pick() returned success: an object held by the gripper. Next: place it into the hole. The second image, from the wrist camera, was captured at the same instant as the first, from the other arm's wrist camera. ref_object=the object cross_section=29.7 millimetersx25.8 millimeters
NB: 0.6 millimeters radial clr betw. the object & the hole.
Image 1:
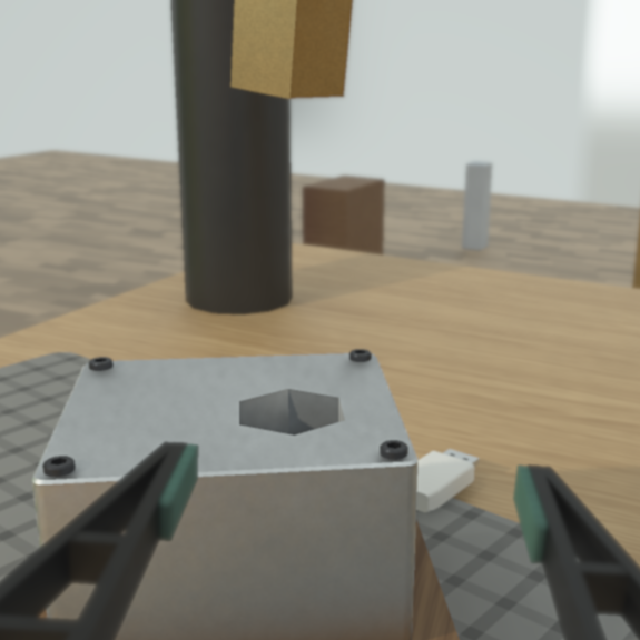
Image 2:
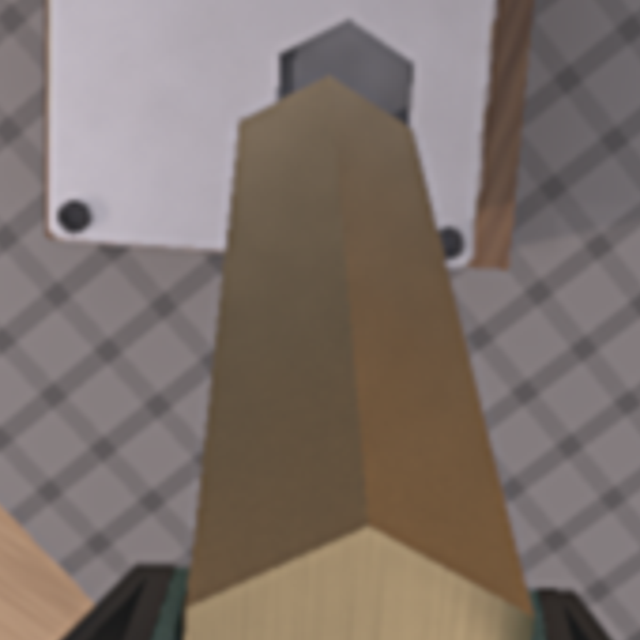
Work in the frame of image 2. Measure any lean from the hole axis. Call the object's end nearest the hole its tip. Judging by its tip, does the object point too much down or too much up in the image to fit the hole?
up
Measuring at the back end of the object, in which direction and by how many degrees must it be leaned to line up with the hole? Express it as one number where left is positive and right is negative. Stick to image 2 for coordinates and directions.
+4°
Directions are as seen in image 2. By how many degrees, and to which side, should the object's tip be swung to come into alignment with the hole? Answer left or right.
4 degrees, right
